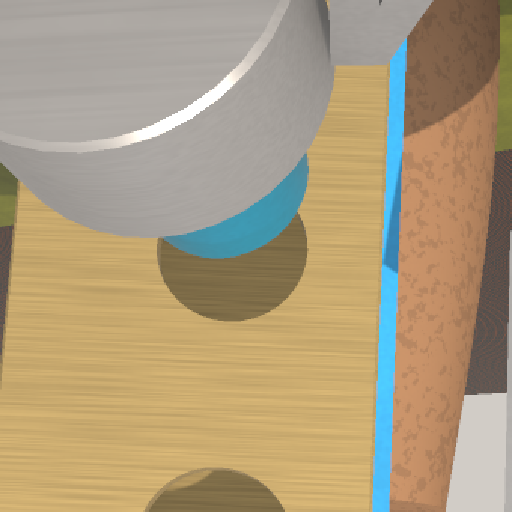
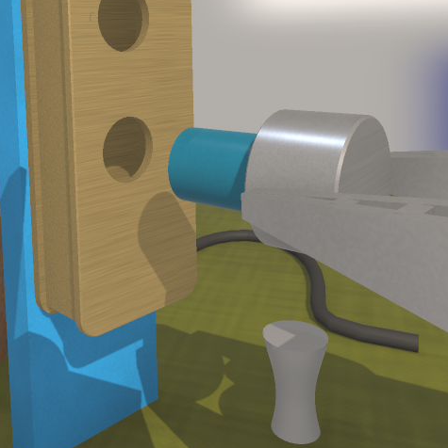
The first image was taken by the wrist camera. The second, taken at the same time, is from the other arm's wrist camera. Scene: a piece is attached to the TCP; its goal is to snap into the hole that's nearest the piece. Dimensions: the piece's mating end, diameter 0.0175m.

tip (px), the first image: (221, 174)
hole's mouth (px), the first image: (232, 248)
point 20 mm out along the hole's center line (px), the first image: (215, 188)
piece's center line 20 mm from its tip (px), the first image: (169, 85)
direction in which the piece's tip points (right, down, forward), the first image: [0.12, 0.19, 0.97]
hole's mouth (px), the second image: (128, 149)
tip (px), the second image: (190, 163)
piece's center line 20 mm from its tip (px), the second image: (266, 175)
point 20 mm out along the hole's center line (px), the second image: (183, 159)
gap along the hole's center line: 23.1 mm
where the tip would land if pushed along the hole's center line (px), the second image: (126, 151)
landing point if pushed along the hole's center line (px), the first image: (240, 245)
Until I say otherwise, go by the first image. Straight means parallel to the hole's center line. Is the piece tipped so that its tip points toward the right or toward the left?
Its tip points toward the right.
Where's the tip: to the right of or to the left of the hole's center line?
right
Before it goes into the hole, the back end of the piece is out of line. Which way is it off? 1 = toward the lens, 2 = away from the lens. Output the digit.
2
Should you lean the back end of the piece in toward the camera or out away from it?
toward
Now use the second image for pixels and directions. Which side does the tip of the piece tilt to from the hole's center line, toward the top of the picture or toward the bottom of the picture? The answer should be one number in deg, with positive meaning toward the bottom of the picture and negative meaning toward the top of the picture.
2
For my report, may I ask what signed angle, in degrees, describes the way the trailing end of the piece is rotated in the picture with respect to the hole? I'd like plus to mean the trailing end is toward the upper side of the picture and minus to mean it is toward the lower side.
+2°
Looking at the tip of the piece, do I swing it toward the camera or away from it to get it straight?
Away
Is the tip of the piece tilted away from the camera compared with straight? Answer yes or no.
no
